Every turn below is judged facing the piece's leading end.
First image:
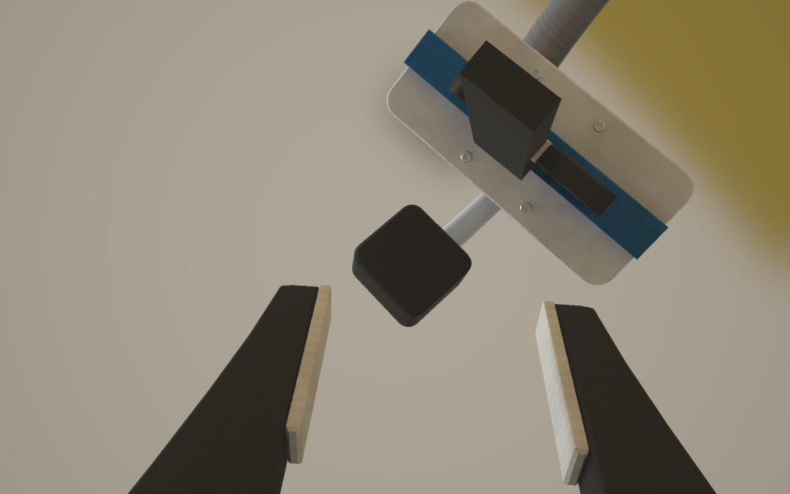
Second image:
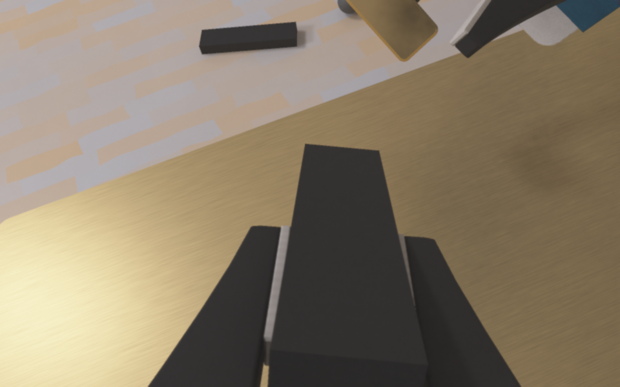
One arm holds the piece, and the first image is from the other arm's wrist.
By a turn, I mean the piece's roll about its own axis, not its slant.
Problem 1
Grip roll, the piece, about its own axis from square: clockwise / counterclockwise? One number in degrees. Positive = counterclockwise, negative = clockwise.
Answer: 1
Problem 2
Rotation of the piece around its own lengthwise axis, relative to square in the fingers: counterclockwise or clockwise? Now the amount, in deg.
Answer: 1° counterclockwise
